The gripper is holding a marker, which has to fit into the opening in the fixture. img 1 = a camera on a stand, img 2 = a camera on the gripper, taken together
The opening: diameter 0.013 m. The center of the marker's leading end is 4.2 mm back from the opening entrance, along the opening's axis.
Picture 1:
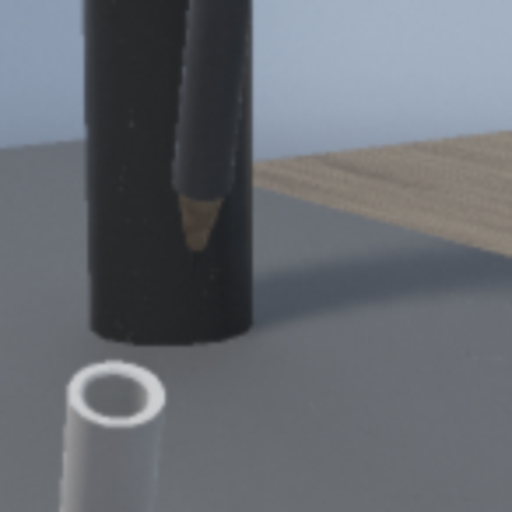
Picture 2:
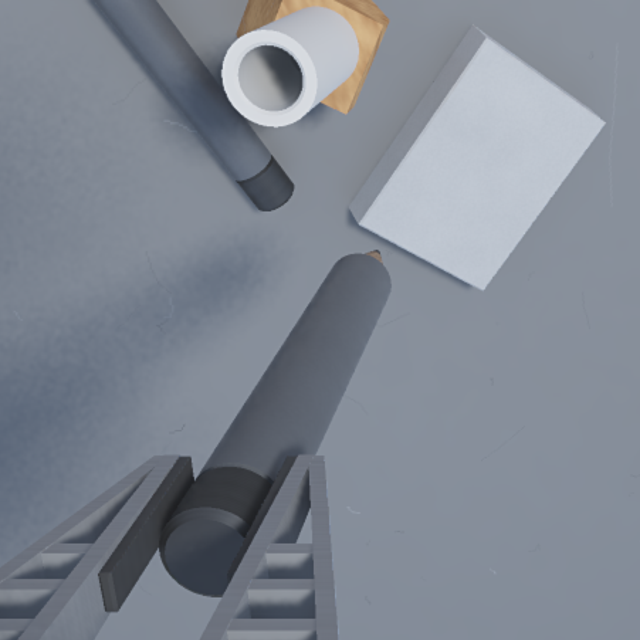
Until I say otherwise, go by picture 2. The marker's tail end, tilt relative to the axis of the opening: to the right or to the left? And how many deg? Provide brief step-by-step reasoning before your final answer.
Leading end at (377, 252)
50 mm back along its center line: (330, 337)
If it were straight, that would be at (330, 337)
The difference has a component of 0.0 px to the left
At about 5.9 px/mm, that's 0.0 / 5.9 = 0.0 mm
Its tail end leans asin(0.0 / 50) = 0° that way
Answer: 0°
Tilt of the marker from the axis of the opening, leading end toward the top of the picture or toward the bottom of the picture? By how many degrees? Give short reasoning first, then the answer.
Leading end at (377, 252)
50 mm back along its center line: (330, 337)
If it were straight, that would be at (330, 337)
The difference has a component of 0.0 px toward the top of the picture
At about 5.54 px/mm, that's 0.0 / 5.54 = 0.0 mm
Its tail end leans asin(0.0 / 50) = 0° that way
Answer: 0°
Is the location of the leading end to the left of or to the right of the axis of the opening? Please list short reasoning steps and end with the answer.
Leading end at (377, 252), opening at (269, 79)
Gap along the axis ≈ 4.2 mm
Pushed straight in, it lands at (380, 246)
Its miss has a component of 95.9 px to the right
Scale that way ≈ 4.85 px/mm
Offset = 95.9 / 4.85 = 19.8 mm
Answer: Right
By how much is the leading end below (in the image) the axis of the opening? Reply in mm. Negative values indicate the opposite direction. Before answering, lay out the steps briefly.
Leading end at (377, 252), opening at (269, 79)
Gap along the axis ≈ 4.2 mm
Pushed straight in, it lands at (380, 246)
Its miss has a component of 168.2 px toward the bottom of the picture
Scale that way ≈ 4.84 px/mm
Offset = 168.2 / 4.84 = 34.8 mm
Answer: +34.8
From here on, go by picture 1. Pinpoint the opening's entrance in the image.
(116, 393)
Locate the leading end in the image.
(193, 264)
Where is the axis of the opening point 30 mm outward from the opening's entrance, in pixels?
(126, 271)
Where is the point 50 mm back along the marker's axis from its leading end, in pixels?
(214, 60)
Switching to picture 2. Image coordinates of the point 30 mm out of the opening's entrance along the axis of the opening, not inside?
(228, 105)
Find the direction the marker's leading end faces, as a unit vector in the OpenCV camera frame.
[0.00, -0.40, 0.92]
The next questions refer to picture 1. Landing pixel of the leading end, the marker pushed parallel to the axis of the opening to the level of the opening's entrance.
(192, 280)
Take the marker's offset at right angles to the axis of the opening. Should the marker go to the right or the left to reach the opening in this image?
The left
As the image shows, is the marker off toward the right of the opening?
Yes
